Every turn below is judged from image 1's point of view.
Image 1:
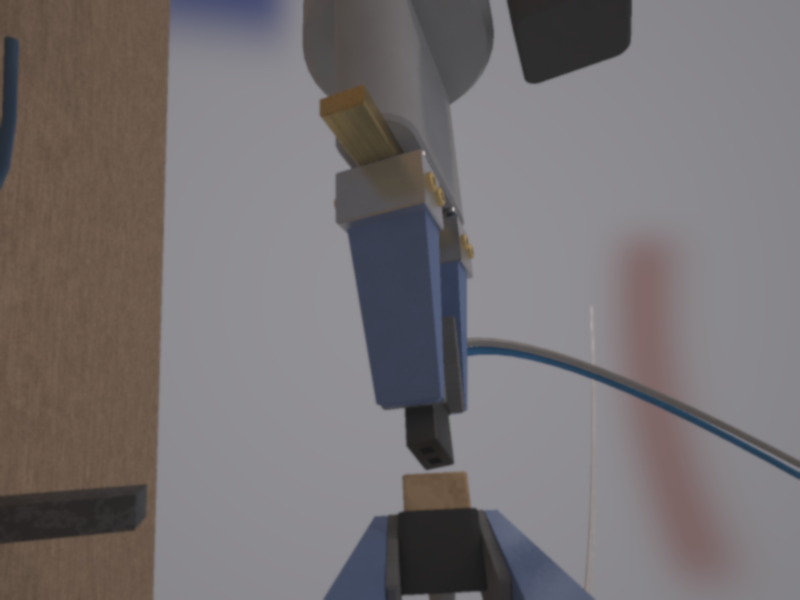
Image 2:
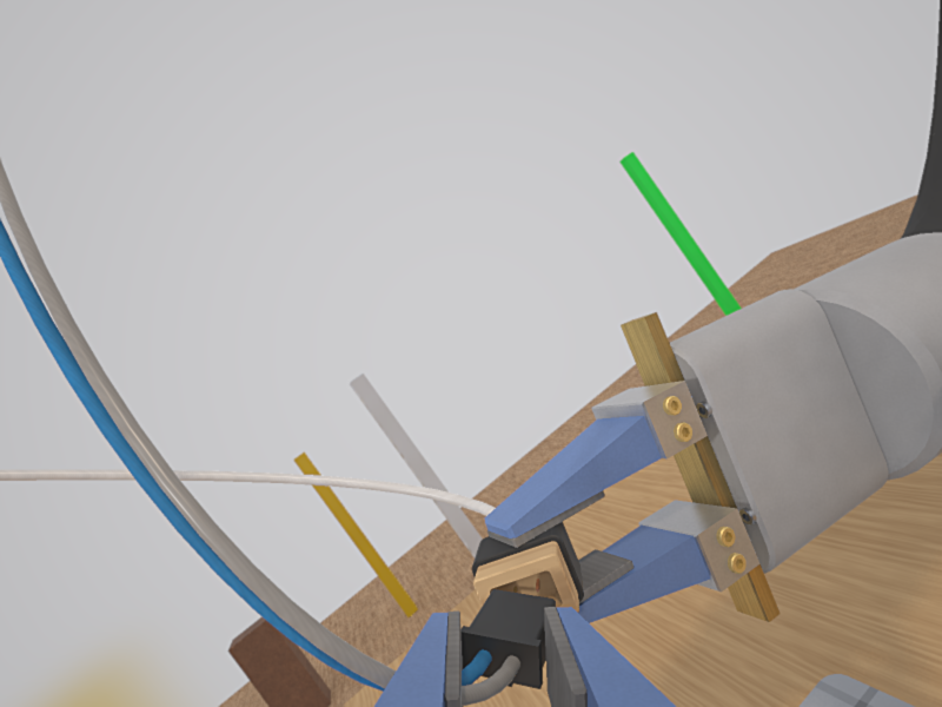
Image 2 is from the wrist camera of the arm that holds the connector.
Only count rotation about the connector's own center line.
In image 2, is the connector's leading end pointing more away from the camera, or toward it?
away
